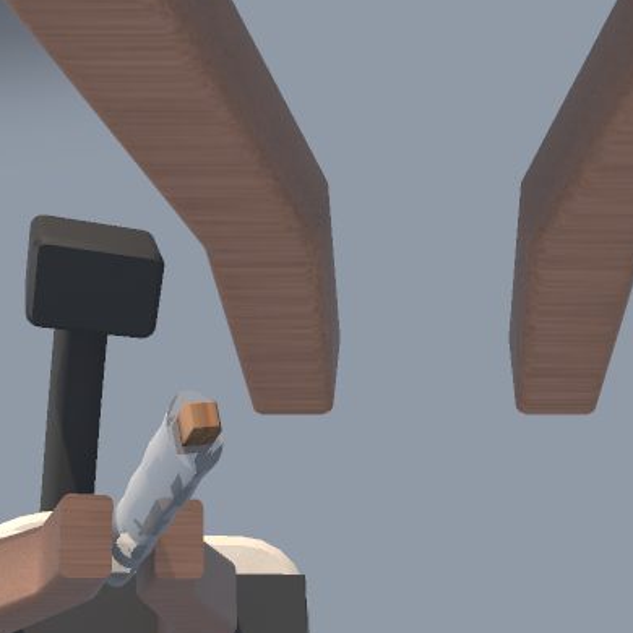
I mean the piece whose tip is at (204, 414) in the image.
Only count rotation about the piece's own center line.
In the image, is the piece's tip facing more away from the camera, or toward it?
toward

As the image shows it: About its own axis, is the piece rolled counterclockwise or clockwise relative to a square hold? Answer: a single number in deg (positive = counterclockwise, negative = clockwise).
10
